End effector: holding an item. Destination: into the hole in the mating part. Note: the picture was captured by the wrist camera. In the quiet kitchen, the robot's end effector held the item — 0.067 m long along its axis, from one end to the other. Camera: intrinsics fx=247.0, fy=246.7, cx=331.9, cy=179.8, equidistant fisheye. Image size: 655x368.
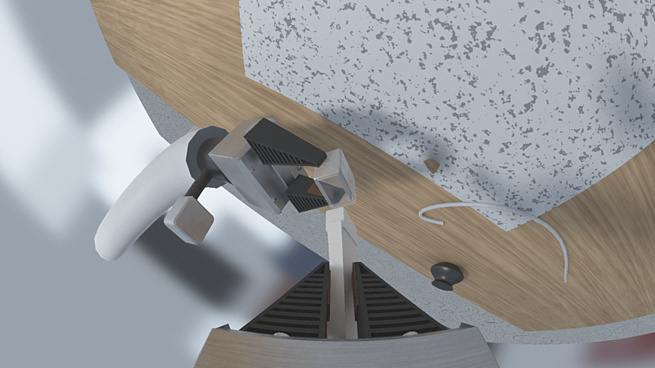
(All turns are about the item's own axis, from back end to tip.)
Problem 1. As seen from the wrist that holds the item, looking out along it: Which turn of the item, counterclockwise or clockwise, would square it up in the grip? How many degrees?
22° clockwise
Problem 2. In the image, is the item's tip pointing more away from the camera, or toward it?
Away
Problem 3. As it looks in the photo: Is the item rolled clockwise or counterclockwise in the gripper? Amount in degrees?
22° counterclockwise
